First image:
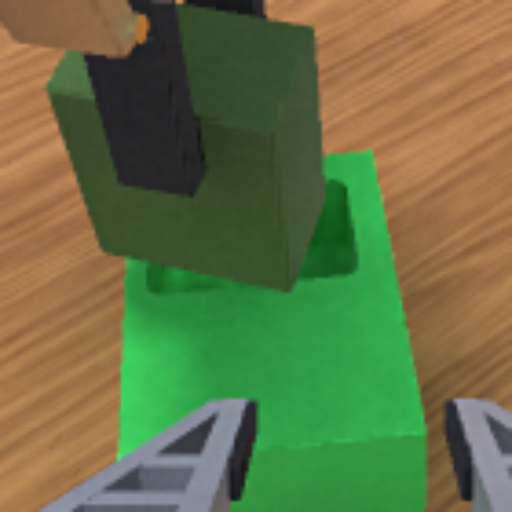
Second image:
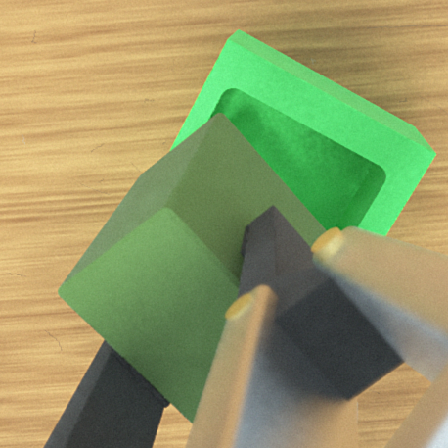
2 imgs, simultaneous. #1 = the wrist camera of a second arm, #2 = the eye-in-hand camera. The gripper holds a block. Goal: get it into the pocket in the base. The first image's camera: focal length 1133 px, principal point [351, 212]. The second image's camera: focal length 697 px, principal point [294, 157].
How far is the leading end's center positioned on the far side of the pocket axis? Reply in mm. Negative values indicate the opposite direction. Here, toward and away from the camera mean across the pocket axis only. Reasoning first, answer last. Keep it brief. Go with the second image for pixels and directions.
The second image: leading end at [238, 209], pocket at [280, 180]
The first image: leading end at [215, 224], pocket at [250, 234]
Let g be the gap along the axis, d the offset away from the second image's camera, and s the offset to the right in the second image
s ≈ -10.1 mm
In the second image it looks 8.3 mm out along the axis: 0.28 g + 0.96 d + 0.09 s = 8.3
In the first image it looks 3.6 mm out along the axis: 0.71 g - 0.67 d + 0.21 s = 3.6
Solving: g = 13.4 mm, d = 5.7 mm
Answer: +5.7
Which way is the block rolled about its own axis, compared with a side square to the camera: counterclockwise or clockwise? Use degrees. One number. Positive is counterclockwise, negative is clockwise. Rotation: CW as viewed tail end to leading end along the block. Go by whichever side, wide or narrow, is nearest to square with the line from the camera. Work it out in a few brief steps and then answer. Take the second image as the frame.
Across its leading end, its midline runs from [180, 146] to [293, 269]
Square to the camera, that would run from [156, 181] to [319, 237]
So it's rolled about 32° clockwise
Answer: -32
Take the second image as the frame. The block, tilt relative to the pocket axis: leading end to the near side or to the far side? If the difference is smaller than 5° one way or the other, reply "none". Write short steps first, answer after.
Leading end at [238, 209]
50 mm back along its center line: [200, 321]
If it were straight, that would be at [218, 292]
The difference has a component of 31.8 px to the far side
At about 4.69 px/mm, that's 31.8 / 4.69 = 6.8 mm
Its tail end leans asin(6.8 / 50) = 8° that way, so its leading end points to the near side
Answer: near side
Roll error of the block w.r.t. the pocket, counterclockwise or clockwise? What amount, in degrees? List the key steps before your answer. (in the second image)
Across its leading end, its midline runs from [180, 146] to [293, 269]
Matched to the pocket, that would run from [161, 169] to [313, 248]
So it's rolled about 22° clockwise
Answer: 22° clockwise
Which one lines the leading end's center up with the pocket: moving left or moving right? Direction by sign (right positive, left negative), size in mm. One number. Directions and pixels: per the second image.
+10.1
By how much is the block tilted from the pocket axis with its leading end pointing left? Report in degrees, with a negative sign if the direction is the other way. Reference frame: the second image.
-3
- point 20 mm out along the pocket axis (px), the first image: [242, 175]
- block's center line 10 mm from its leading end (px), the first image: [210, 198]
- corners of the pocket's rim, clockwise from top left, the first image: [148, 198], [345, 178], [361, 273], [146, 296]
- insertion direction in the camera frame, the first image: [0.03, 0.72, 0.70]
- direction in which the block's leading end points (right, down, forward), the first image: [0.02, 0.61, 0.80]
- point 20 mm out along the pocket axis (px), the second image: [279, 203]
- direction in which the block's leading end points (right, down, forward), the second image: [0.08, -0.37, 0.93]
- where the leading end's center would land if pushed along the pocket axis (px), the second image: [242, 194]
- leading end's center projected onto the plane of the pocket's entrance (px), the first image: [221, 262]
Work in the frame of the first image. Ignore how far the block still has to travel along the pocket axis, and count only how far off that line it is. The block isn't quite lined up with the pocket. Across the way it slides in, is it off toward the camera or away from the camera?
toward
